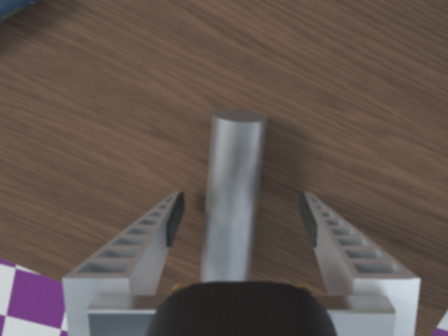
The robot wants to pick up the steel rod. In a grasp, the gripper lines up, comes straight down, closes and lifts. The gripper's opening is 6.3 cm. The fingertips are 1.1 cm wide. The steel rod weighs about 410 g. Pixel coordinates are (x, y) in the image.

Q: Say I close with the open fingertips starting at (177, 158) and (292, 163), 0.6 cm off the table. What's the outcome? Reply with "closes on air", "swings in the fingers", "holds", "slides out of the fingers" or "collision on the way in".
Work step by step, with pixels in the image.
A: Way in: clear.
The fingers overlap it by 2.1 cm from their tips.
Width at the pads: 2.7 cm
Once gripped, the pads press on it head-on.
Weight: about 410 g
Center of mass: (232, 198), 1.8 cm horizontally from the middle of where it's gripped
The pads can hold that.
Answer: holds
